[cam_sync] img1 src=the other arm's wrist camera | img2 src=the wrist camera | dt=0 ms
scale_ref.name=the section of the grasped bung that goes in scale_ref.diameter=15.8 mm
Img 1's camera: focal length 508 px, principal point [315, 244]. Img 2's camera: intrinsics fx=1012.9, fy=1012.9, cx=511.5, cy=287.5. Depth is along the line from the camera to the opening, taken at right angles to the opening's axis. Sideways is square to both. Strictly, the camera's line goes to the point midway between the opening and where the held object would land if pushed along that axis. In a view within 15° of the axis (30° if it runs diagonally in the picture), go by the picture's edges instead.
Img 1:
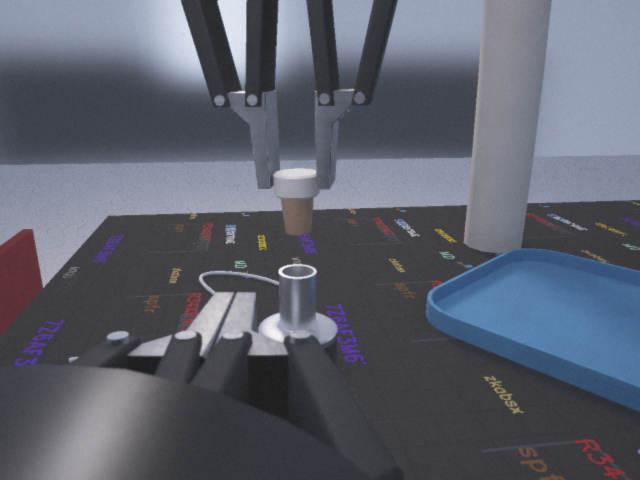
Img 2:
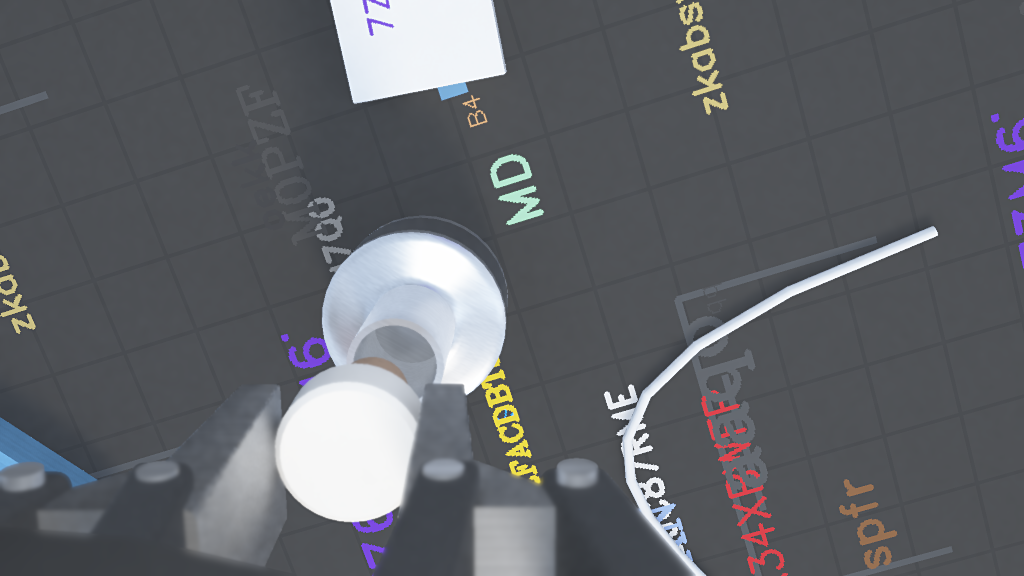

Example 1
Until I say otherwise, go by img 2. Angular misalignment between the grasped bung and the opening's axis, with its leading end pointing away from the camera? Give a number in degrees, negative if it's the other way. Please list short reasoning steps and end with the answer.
If it were straight, the grasped bung would be seen about 21° from end-on
It's seen about 20° from end-on
Its tail end leans 21 - 20 = 1° towards the camera, so its leading end points away from the camera
=> 1
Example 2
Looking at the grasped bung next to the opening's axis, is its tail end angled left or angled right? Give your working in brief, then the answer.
Leading end at [373, 390]
20 mm back along its center line: [357, 432]
If it were straight, that would be at [353, 432]
The difference has a component of 3.5 px right
At about 6.42 px/mm, that's 3.5 / 6.42 = 0.5 mm
Its tail end leans asin(0.5 / 20) = 1° that way, so its leading end points left
=> right
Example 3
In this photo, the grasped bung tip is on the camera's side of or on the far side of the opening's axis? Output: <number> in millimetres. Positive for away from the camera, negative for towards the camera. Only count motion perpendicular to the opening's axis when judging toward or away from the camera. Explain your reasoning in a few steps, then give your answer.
Img 2: leading end at [373, 390], opening at [395, 365]
Img 1: leading end at [298, 231], opening at [297, 271]
Let g be the gap along the axis, d the offset away from img 2's camera, and s the offset to the right in img 2
s ≈ -1.8 mm
In img 2 it looks 5.5 mm out along the axis: 0.33 g + 0.95 d + 0.01 s = 5.5
In img 1 it looks 19.6 mm out along the axis: 0.93 g + 0.3 d + 0.22 s = 19.6
Solving: g = 22.1 mm, d = -1.9 mm
=> -1.9
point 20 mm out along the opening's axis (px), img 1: [297, 234]
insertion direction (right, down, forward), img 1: [-0.01, 0.95, 0.32]
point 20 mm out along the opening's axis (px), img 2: [380, 399]
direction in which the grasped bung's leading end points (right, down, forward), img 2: [-0.01, -0.22, 0.97]
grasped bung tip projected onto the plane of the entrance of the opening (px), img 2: [390, 354]
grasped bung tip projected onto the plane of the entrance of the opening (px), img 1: [298, 273]
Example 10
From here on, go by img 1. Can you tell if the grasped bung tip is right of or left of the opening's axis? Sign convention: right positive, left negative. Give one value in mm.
0.5
